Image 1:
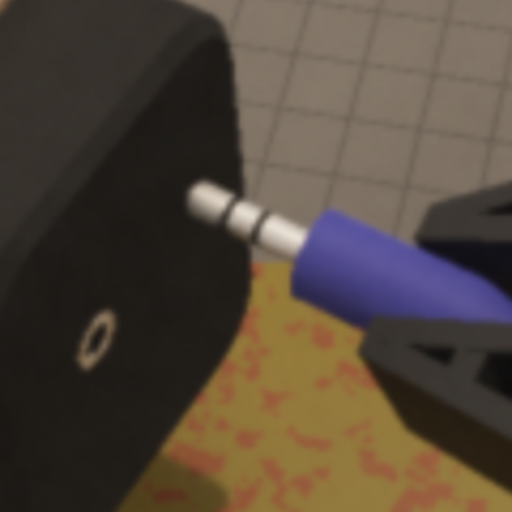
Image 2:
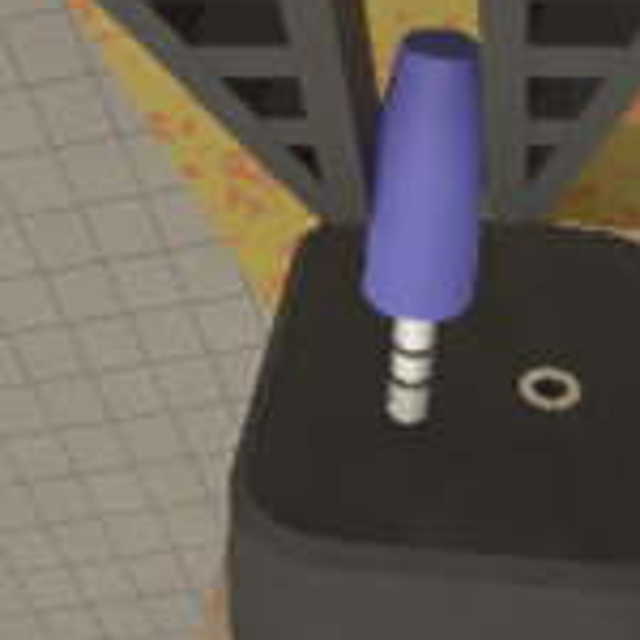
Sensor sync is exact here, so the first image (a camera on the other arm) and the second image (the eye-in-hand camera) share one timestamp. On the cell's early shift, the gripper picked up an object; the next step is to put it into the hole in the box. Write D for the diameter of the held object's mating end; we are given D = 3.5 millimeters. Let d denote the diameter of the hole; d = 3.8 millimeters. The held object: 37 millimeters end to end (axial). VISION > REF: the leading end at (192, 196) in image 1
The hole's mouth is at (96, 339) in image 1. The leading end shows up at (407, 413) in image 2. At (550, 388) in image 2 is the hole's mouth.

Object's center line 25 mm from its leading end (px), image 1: (413, 301)
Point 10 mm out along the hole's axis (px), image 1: (180, 382)
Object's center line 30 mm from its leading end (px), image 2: (433, 127)
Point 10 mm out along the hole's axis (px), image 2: (562, 308)
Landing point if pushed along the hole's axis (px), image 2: (405, 442)
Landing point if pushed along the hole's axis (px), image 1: (163, 182)
